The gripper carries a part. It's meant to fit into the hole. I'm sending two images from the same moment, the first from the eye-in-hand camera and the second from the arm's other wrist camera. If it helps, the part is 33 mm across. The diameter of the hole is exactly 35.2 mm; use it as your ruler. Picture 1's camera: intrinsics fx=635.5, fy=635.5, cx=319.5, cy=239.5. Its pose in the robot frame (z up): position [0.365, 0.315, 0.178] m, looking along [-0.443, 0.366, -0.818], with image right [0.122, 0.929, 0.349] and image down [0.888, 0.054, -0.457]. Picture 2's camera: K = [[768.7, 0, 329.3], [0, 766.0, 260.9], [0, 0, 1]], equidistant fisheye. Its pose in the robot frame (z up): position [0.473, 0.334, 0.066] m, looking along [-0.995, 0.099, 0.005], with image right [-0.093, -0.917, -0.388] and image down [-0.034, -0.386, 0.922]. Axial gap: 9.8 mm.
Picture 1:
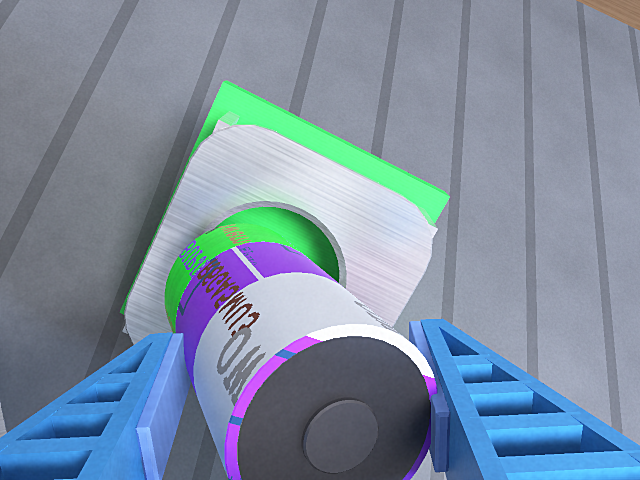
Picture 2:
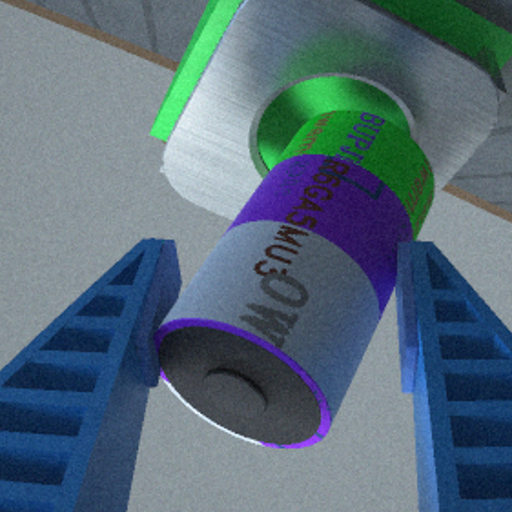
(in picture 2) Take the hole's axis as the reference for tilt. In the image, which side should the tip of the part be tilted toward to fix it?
Left
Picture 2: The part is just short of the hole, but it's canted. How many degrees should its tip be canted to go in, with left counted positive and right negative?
+20°
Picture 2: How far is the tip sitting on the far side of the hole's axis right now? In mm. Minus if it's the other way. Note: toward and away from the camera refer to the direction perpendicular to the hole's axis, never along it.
0
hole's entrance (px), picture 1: (267, 278)
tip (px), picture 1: (237, 292)
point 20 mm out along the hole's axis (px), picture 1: (261, 310)
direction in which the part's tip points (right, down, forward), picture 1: [-0.35, -0.25, 0.90]
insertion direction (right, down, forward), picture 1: [-0.01, -0.29, 0.96]
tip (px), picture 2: (361, 174)
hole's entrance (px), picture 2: (333, 145)
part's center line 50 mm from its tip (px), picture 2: (264, 342)
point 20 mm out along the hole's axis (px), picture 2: (332, 203)
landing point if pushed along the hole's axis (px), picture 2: (361, 147)
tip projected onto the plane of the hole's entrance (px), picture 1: (242, 278)
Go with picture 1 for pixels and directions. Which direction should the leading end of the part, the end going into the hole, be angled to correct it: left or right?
right
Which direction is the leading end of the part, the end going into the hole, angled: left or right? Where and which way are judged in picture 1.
left
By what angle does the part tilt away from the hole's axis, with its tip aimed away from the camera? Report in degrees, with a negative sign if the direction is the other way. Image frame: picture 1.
+7
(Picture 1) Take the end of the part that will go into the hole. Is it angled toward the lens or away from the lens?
Away from the lens
